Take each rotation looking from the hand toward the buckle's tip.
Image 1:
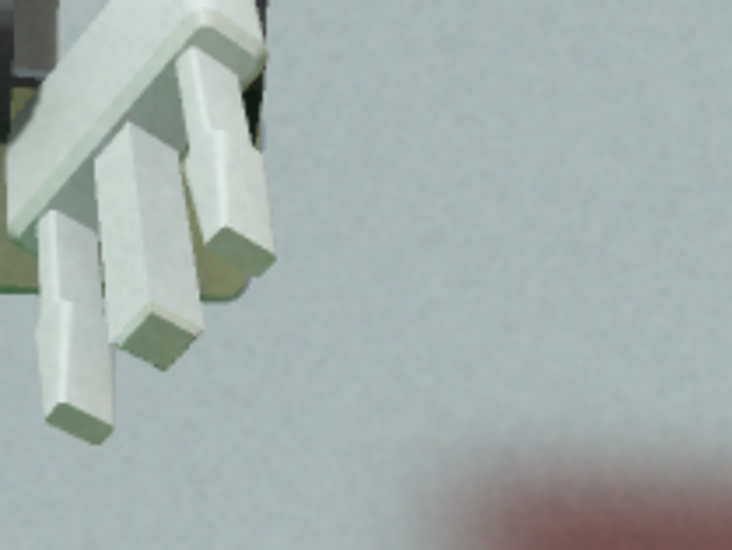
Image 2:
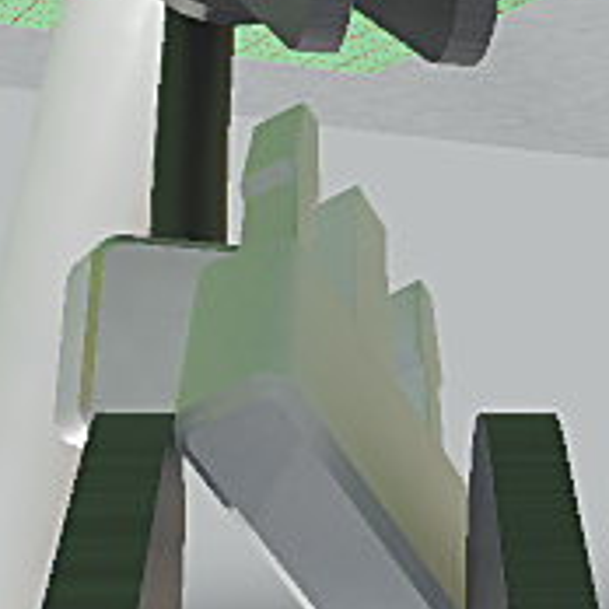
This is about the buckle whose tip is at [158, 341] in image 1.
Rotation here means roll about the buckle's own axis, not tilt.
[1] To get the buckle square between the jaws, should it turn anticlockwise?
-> no
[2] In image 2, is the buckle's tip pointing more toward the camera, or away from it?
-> away
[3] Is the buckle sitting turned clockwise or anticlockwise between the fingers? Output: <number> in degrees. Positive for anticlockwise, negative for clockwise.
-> +31
